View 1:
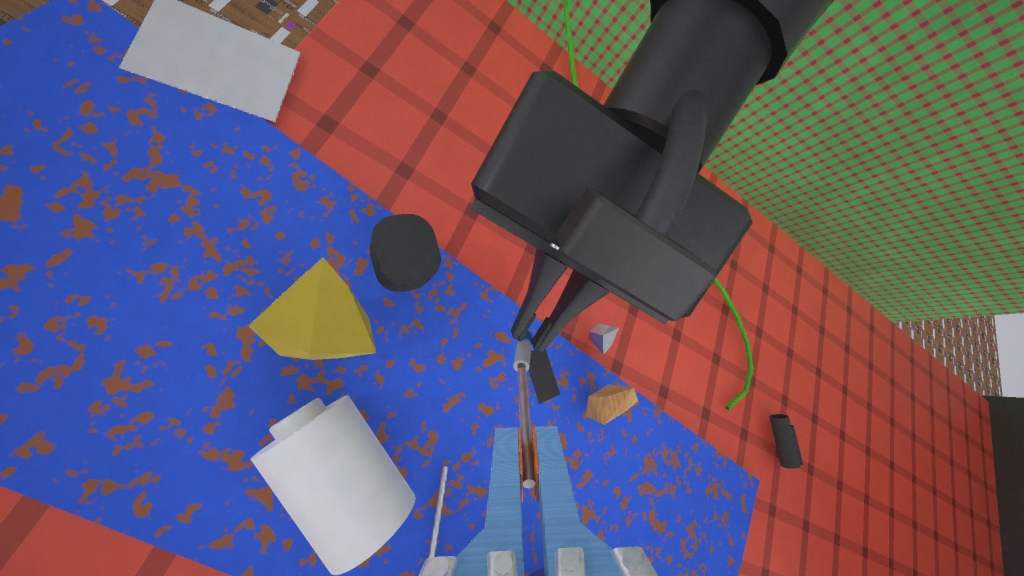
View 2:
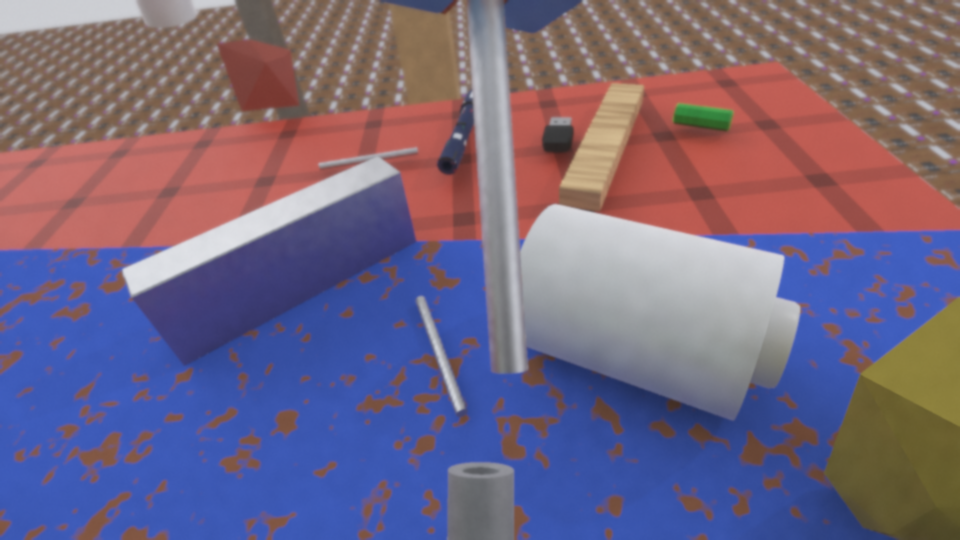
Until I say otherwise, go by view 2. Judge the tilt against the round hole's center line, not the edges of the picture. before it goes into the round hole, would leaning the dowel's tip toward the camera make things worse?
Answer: no
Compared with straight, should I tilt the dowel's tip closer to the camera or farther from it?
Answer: Closer to the camera.
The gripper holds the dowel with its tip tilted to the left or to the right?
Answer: The tip is tilted to the right.
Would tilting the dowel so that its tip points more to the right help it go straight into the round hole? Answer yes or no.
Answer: no
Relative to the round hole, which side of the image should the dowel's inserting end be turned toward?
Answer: Left
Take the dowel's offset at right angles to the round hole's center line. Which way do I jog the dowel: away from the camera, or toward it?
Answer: away
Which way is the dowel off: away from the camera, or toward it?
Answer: toward
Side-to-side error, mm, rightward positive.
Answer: 3.3 mm
